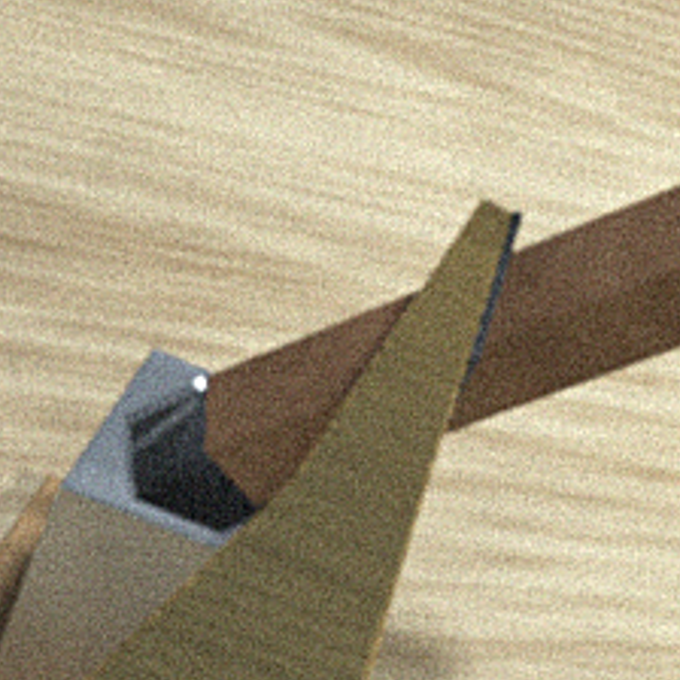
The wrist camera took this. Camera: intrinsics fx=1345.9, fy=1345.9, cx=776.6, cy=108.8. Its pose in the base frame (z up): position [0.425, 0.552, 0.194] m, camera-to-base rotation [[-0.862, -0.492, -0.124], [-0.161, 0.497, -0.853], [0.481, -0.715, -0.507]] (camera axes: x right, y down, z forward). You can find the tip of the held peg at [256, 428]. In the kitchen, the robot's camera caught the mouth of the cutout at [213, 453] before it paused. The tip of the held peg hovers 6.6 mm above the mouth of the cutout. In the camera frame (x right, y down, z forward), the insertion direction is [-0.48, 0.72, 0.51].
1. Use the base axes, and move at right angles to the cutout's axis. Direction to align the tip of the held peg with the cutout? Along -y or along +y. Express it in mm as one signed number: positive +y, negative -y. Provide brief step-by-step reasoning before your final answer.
Move right ≈ -3.2 mm, along [-0.99, -0.15, 0.00]
Move to the far side ≈ -0.1 mm, along [0.15, -0.99, 0.00]
y: -3.2 × -0.15 + -0.1 × -0.99 = 0.6 mm
Answer: +0.6
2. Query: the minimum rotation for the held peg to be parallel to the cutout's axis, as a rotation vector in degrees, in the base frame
[-7, 34, 0]
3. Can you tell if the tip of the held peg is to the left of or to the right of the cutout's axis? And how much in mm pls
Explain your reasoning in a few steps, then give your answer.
Tip at [256, 428], cutout at [213, 453]
Gap along the axis ≈ 6.6 mm
Pushed straight in, it lands at [240, 462]
Its miss has a component of 28.5 px right
Scale that way ≈ 8.82 px/mm
Offset = 28.5 / 8.82 = 3.2 mm
Answer: Right, 3.2 mm
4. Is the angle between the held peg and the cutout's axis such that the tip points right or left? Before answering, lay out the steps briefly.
Tip at [256, 428]
50 mm back along its center line: [631, 283]
If it were straight, that would be at [404, 121]
The difference has a component of 280.6 px right
At about 9.91 px/mm, that's 280.6 / 9.91 = 28.3 mm
Its top leans asin(28.3 / 50) = 34° that way, so its tip points left
Answer: Left
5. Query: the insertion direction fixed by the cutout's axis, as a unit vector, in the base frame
[0.00, 0.00, -1.00]
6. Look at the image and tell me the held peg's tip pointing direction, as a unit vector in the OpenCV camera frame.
[-0.89, 0.37, 0.26]
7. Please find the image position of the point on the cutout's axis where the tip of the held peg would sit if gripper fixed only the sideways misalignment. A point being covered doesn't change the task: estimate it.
[229, 419]
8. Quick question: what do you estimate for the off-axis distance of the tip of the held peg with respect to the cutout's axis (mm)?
3.2 mm
